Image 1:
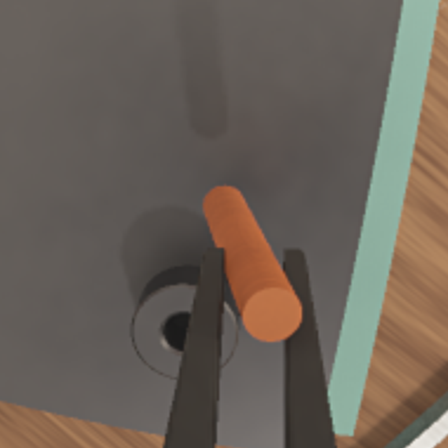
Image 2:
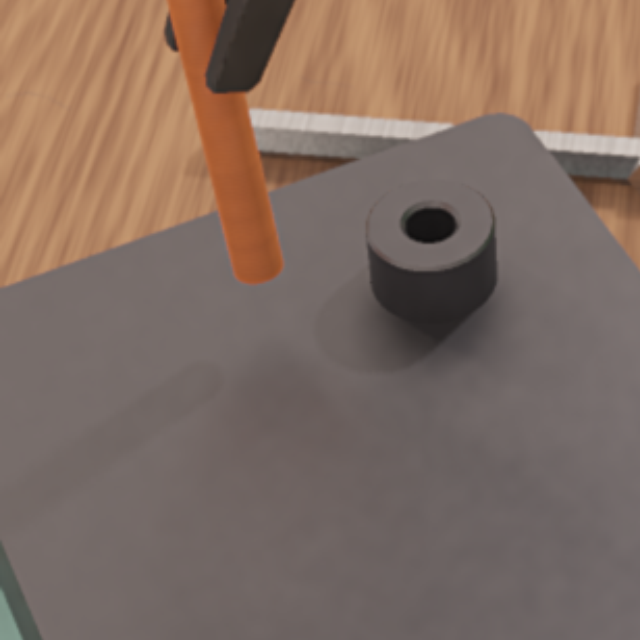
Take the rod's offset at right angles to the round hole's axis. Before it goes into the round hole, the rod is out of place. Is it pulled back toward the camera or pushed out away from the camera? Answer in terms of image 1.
Pulled back
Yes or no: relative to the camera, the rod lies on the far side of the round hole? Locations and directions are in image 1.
No
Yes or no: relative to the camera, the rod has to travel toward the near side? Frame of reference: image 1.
No
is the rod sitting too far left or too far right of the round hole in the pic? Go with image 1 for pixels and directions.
too far right
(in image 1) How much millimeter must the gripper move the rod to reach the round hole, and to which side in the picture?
2.2 mm to the left
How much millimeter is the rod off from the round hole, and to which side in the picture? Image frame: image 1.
2.2 mm to the right
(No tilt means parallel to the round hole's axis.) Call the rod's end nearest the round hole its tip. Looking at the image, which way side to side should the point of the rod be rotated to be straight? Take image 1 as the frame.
Right
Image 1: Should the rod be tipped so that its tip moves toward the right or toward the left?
Its tip should move toward the right.
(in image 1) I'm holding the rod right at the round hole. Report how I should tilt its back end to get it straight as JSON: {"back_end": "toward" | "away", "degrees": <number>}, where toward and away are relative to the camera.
{"back_end": "away", "degrees": 2}
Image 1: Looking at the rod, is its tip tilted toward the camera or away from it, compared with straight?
away
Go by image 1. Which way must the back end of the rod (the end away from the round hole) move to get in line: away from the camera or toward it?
Away from the camera
